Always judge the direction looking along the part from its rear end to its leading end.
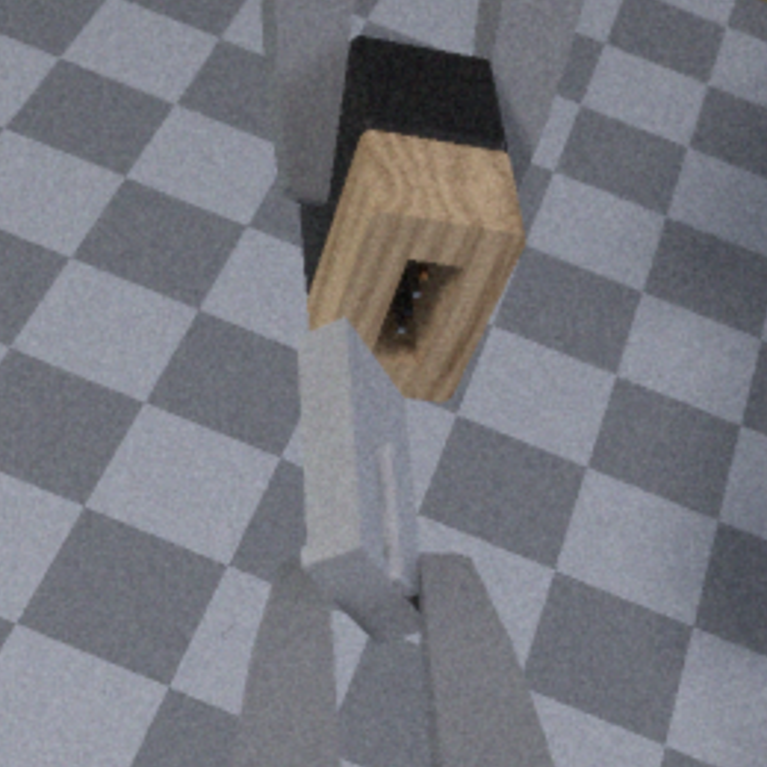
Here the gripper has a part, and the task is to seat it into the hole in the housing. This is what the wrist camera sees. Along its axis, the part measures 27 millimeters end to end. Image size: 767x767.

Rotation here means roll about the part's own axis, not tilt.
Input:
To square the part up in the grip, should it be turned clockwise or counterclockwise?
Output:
clockwise
